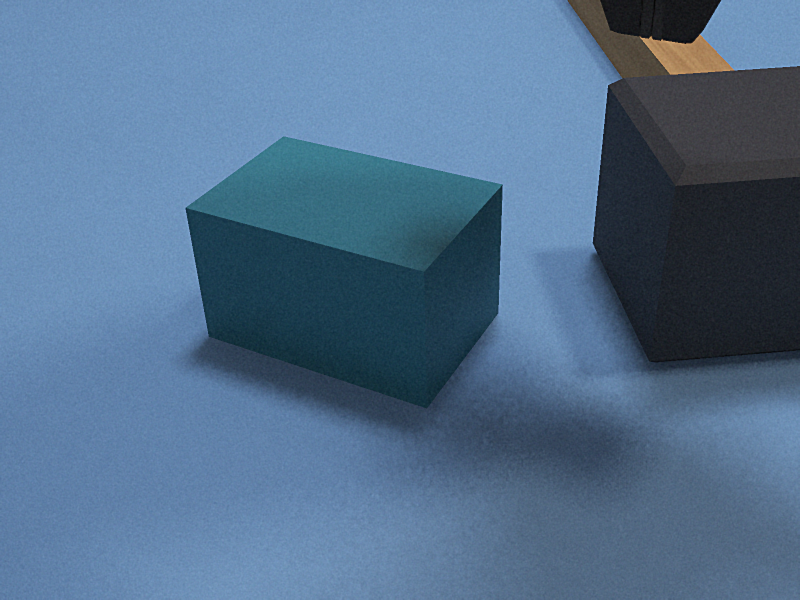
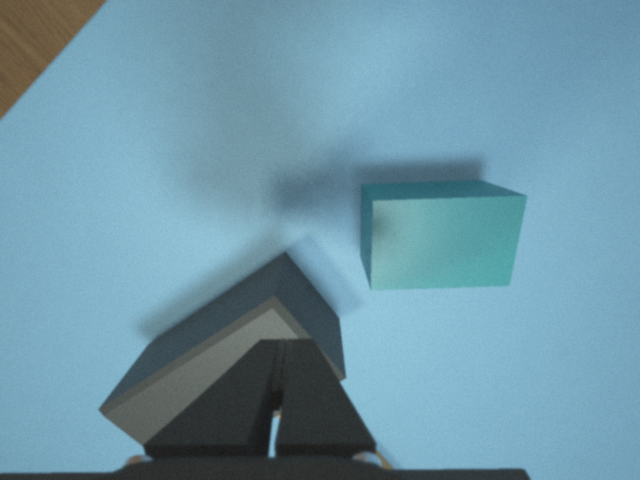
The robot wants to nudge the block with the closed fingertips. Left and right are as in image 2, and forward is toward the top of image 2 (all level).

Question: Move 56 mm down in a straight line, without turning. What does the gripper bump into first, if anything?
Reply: The mallet
